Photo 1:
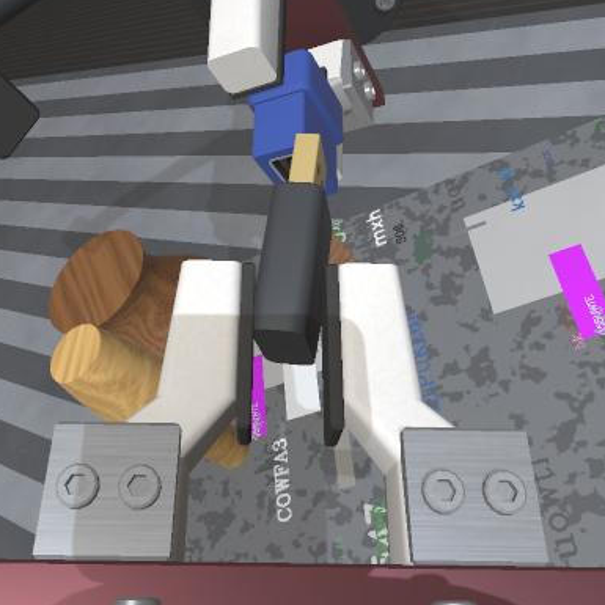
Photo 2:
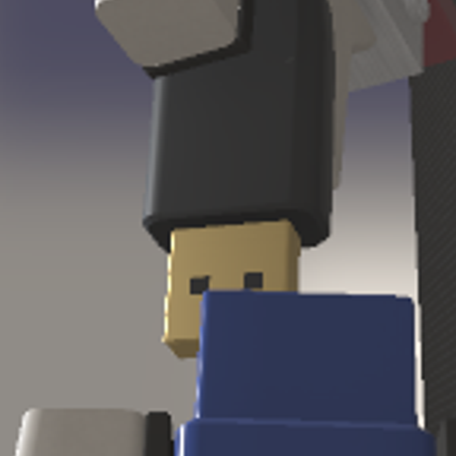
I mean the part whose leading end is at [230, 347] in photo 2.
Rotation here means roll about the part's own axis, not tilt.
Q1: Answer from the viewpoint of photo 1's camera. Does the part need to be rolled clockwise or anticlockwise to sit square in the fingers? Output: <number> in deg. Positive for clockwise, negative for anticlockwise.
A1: 11
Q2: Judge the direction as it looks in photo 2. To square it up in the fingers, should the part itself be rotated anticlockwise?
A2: yes
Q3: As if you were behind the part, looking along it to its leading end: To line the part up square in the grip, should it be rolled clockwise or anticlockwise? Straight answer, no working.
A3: clockwise
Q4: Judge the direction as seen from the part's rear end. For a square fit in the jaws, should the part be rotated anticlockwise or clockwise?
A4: clockwise
